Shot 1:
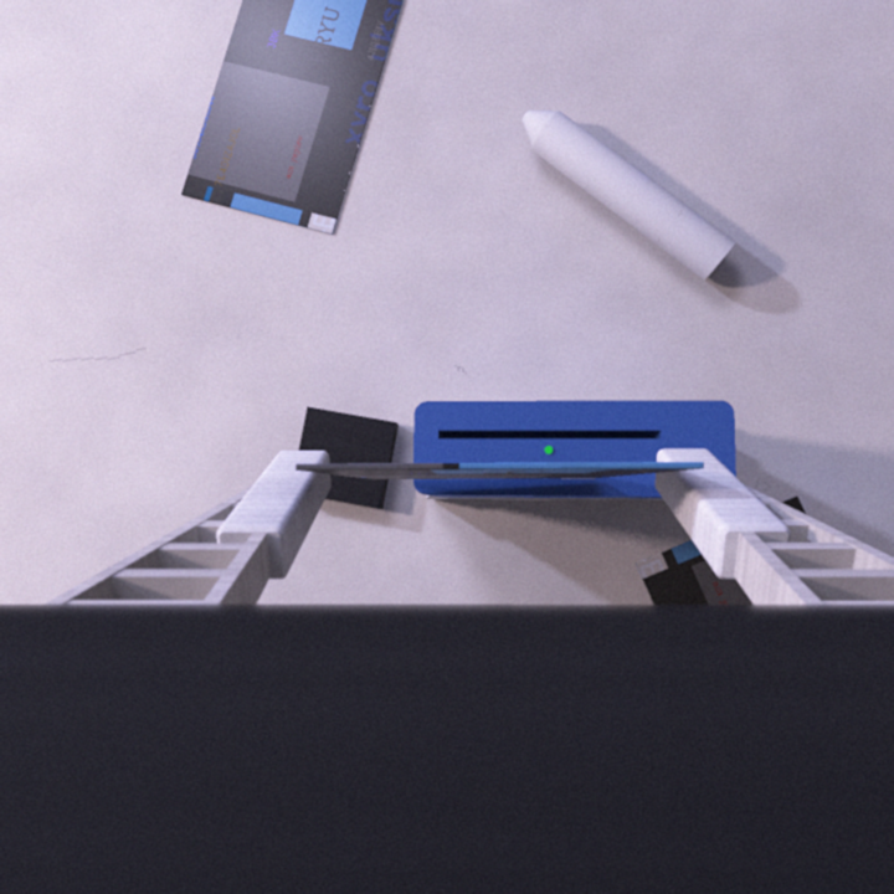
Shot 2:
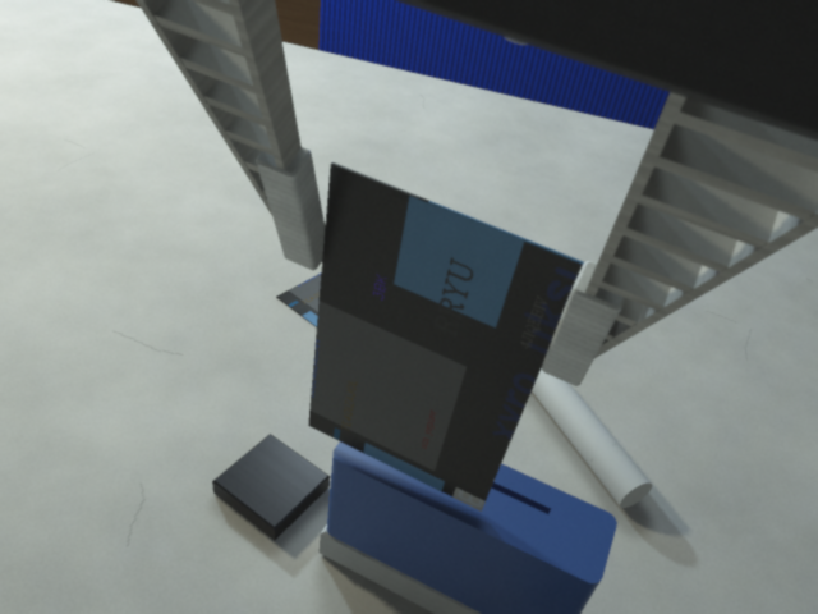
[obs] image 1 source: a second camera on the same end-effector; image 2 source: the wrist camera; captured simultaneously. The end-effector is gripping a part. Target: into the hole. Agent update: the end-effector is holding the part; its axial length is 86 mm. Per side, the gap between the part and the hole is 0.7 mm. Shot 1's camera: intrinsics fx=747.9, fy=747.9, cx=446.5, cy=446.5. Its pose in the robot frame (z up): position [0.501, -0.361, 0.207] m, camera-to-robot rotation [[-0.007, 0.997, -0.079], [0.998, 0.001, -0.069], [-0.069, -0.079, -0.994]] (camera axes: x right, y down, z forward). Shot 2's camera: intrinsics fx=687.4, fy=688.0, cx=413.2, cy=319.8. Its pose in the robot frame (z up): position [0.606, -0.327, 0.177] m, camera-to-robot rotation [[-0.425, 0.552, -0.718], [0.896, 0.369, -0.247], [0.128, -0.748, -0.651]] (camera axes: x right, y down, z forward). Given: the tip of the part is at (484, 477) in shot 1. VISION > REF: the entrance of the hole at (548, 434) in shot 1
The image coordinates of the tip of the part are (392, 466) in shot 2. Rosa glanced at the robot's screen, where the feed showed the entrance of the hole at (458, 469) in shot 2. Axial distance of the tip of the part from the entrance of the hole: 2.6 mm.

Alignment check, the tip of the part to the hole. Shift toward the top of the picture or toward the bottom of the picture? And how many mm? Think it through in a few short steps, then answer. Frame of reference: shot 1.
Tip at (484, 477), hole at (548, 434)
Gap along the axis ≈ 2.6 mm
Pushed straight in, it lands at (484, 477)
Its miss has a component of 42.7 px toward the bottom of the picture
Scale that way ≈ 3.99 px/mm
Offset = 42.7 / 3.99 = 10.7 mm
So: 10.7 mm up
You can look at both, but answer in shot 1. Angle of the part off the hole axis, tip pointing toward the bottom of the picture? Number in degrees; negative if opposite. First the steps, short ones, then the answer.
Tip at (484, 477)
50 mm back along its center line: (490, 472)
If it were straight, that would be at (478, 466)
The difference has a component of 6.3 px toward the bottom of the picture
At about 5.54 px/mm, that's 6.3 / 5.54 = 1.1 mm
Its top leans asin(1.1 / 50) = 1° that way, so its tip points toward the top of the picture
So: -1
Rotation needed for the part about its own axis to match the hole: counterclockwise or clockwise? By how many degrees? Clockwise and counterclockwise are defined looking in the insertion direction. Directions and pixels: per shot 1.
1° clockwise
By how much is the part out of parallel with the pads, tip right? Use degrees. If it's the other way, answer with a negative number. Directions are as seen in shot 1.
0
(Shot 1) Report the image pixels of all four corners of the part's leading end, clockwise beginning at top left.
(380, 475), (588, 474), (588, 478), (380, 479)
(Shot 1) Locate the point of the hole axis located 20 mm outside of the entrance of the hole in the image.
(554, 425)
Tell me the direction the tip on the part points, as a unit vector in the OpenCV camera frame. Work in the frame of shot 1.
[0.03, 0.06, 1.00]
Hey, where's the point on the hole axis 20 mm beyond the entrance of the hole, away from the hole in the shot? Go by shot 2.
(471, 423)
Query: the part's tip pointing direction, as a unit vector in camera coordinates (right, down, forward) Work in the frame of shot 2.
[-0.16, 0.72, 0.68]
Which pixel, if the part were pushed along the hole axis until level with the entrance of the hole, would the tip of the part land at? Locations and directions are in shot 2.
(391, 472)
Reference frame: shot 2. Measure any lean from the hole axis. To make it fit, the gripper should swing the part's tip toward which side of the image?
Right
